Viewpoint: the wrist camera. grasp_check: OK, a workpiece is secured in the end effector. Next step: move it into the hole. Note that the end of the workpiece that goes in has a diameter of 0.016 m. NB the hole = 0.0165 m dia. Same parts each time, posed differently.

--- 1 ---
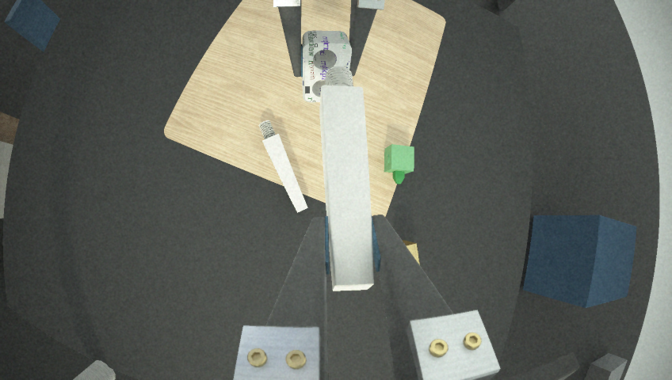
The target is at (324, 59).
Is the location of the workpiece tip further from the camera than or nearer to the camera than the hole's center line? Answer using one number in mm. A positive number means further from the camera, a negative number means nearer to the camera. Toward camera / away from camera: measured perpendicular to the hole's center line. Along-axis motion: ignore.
-4

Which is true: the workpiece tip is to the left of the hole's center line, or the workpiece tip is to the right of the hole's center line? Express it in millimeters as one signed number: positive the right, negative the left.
+7

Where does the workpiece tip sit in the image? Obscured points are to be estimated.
(338, 76)

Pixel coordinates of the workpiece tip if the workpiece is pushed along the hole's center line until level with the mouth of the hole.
(333, 52)

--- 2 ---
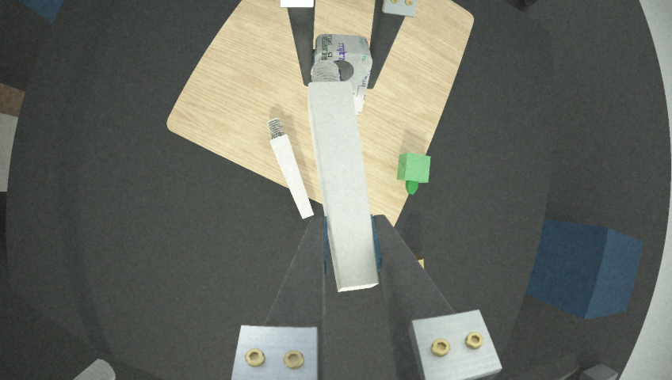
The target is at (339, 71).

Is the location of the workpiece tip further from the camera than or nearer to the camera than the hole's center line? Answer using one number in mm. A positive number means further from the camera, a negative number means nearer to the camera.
-2

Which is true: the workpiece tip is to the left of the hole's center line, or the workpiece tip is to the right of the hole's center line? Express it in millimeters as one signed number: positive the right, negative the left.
-9

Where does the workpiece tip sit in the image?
(324, 70)

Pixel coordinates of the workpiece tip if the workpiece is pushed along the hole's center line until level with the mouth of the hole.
(324, 69)

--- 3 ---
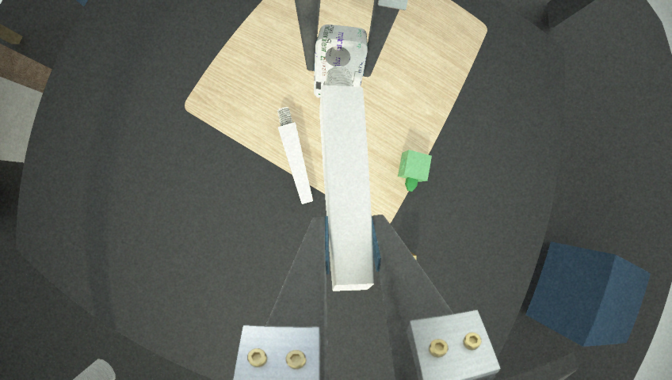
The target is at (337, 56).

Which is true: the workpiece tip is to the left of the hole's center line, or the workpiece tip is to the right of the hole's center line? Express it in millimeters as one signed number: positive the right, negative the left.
+2

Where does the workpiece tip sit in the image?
(338, 76)

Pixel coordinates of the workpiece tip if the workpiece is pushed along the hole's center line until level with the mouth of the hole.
(340, 57)

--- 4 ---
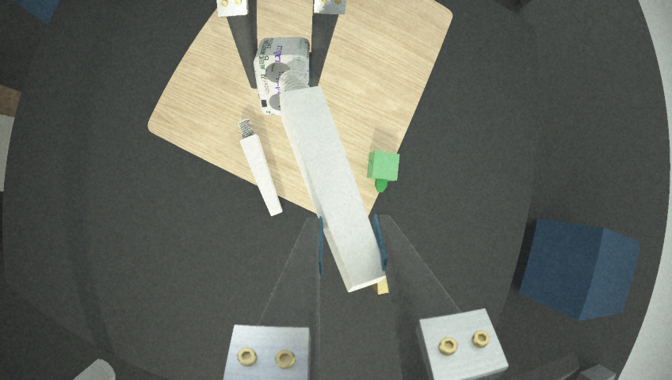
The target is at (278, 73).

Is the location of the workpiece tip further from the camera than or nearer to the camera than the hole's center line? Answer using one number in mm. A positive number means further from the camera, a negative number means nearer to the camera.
-4

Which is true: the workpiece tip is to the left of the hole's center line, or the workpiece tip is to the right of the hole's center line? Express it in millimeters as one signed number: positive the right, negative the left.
+8

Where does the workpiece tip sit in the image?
(291, 79)

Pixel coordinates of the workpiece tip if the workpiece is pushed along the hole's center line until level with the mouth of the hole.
(292, 70)

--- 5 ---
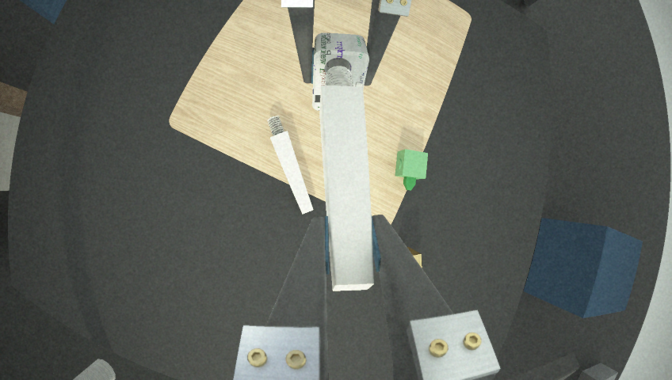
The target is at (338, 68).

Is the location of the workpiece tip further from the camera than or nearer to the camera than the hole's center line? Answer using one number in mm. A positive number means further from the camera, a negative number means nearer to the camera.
0

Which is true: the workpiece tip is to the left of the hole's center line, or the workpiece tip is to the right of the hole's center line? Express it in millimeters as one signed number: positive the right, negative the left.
0

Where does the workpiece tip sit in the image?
(338, 76)

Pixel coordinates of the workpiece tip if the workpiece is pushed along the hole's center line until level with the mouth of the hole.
(338, 68)
